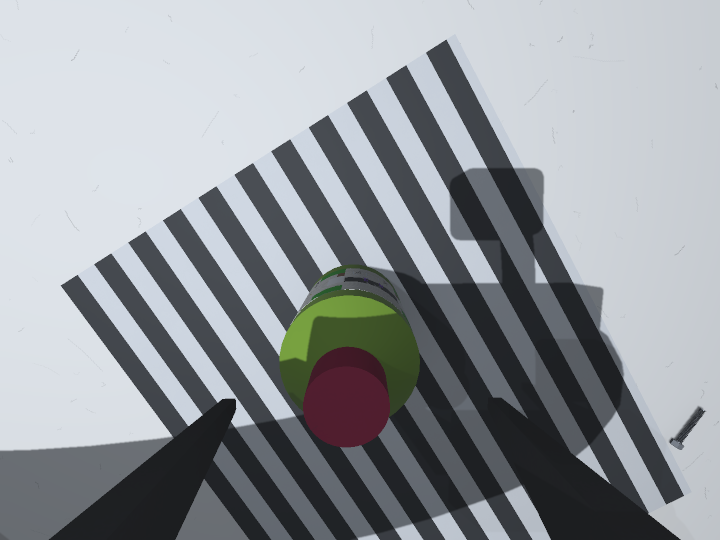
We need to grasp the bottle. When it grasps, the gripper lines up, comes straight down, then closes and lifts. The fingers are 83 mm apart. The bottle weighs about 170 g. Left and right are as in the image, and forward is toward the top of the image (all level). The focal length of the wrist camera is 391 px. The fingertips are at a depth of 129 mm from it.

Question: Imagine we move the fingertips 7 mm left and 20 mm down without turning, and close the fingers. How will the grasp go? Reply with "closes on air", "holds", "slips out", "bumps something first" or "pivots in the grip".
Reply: holds

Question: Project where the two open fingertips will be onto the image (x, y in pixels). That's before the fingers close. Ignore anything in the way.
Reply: [235, 376] and [453, 375]

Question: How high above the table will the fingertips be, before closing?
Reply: 92 mm

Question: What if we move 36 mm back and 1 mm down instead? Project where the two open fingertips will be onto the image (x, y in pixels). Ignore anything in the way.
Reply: [242, 499] and [481, 498]

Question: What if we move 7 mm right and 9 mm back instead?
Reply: [258, 429] and [507, 428]
